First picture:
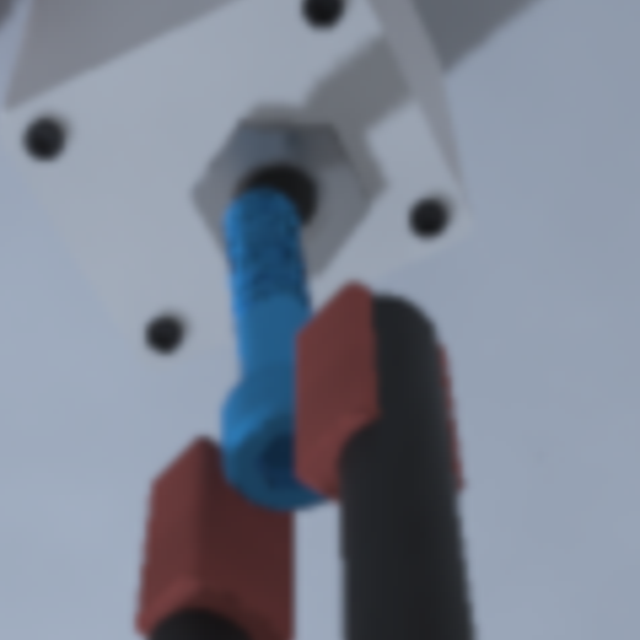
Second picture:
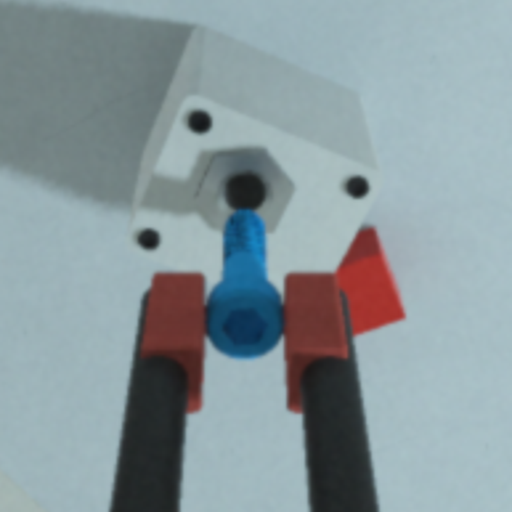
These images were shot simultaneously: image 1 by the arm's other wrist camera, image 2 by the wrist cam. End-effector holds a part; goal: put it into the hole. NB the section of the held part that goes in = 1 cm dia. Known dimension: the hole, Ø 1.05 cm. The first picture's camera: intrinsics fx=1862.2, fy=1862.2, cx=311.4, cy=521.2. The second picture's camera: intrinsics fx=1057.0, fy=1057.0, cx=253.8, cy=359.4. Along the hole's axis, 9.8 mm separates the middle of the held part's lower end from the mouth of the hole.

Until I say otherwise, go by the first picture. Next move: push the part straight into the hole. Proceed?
Not yet. Tilt the part's rear end 4 degrees left and 4 degrees toward the camera, pivoting on its tip. Shift the part 3 mm right and 2 mm away from the camera. Then slide it straight in.
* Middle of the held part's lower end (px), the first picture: [260, 221]
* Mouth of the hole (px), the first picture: [281, 205]
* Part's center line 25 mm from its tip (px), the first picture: [275, 327]
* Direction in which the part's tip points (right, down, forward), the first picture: [-0.09, -0.63, 0.77]
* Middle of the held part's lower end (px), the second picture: [244, 228]
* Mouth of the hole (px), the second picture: [244, 196]
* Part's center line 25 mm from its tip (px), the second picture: [244, 271]
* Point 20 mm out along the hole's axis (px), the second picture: [244, 234]
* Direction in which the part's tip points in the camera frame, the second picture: [-0.01, -0.48, 0.88]
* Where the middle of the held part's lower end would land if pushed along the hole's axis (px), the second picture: [244, 210]
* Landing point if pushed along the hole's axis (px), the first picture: [260, 188]
